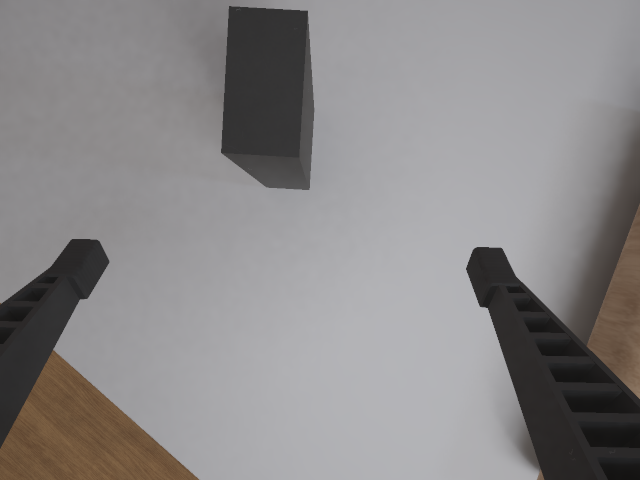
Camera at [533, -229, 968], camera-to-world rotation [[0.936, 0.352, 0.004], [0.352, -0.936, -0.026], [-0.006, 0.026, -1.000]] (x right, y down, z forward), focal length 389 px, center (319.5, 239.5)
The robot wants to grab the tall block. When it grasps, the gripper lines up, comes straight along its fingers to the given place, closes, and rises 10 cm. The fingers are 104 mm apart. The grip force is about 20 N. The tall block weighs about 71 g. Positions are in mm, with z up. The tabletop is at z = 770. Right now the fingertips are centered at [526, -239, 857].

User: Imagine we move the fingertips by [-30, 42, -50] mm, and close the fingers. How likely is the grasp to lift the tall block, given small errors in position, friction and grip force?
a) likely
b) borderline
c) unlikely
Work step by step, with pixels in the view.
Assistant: Open fingertips: [138, 124] and [390, 128]
Their height above the table: 37 mm
Way in: clear.
The fingers overlap it by 38 mm from their tips.
Width at the pads: 22 mm
Once gripped, the pads press on it head-on.
Weight: about 71 g
Center of mass: [281, 125]
The pads can hold that.
Answer: a

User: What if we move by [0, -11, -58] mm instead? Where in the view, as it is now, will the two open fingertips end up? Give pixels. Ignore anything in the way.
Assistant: [171, 266] and [409, 271]

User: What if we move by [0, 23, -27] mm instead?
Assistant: [170, 185] and [464, 190]
